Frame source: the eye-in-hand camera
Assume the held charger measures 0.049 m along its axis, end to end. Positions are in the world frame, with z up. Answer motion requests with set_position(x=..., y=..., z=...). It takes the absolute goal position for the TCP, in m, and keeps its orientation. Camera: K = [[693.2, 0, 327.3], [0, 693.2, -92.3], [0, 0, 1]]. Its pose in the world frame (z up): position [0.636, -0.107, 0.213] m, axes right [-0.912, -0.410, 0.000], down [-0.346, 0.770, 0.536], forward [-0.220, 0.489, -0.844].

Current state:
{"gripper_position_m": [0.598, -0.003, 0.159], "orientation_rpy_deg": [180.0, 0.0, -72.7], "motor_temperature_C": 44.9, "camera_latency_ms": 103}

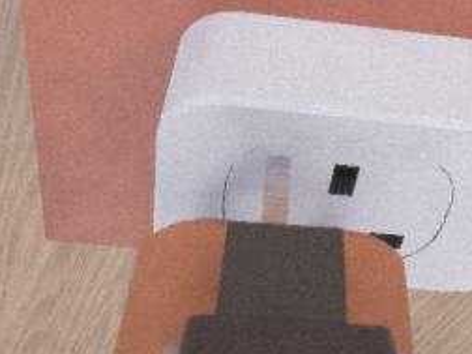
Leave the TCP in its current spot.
set_position(x=0.598, y=-0.003, z=0.159)

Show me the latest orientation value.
[180.0, 0.0, -72.7]
